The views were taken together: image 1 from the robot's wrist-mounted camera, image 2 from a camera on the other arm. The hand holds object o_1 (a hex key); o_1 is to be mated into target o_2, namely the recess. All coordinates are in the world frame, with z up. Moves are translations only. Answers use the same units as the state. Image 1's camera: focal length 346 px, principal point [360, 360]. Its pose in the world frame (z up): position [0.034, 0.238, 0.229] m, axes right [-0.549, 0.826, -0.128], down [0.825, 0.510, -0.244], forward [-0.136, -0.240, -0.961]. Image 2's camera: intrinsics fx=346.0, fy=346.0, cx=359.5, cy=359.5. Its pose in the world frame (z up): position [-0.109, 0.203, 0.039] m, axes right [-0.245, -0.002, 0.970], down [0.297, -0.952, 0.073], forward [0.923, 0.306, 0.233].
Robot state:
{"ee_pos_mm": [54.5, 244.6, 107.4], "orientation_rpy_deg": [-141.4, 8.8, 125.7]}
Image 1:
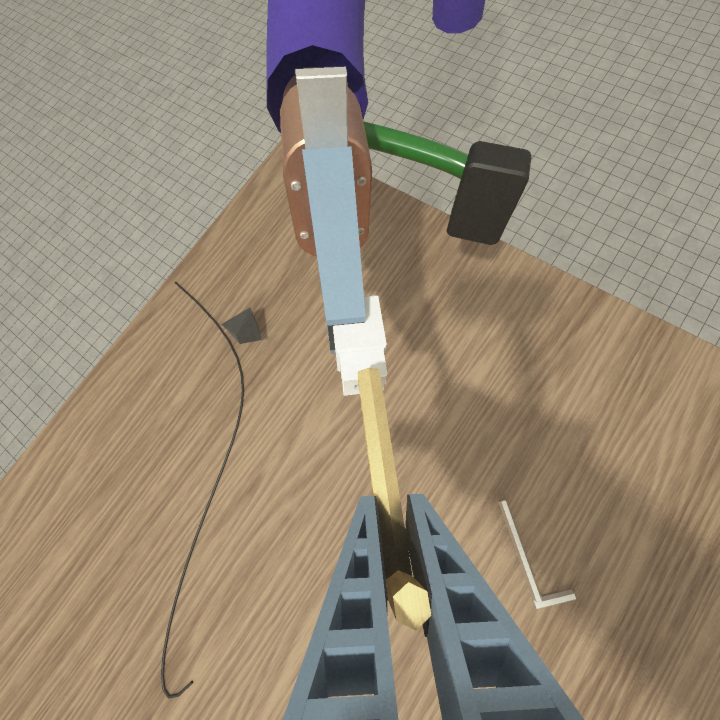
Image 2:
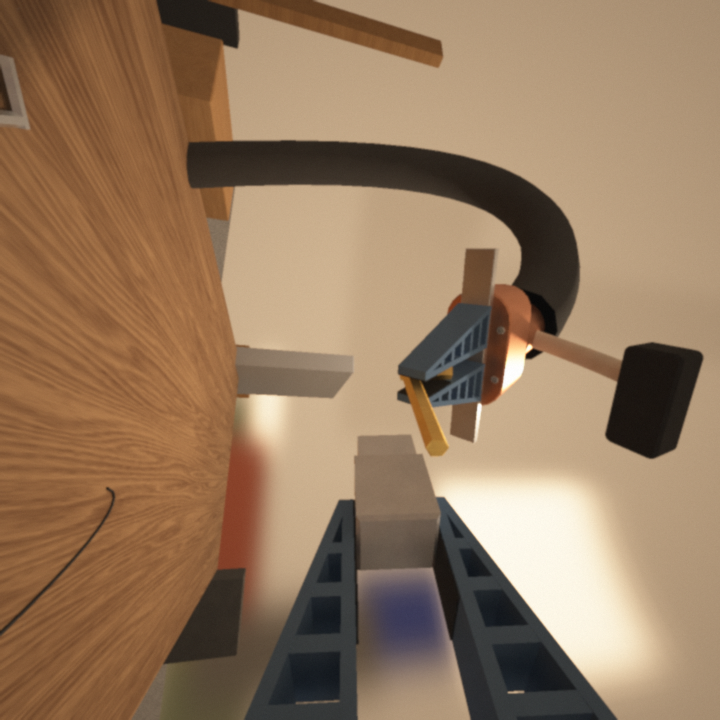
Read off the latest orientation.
[-141.4, 8.8, 125.7]
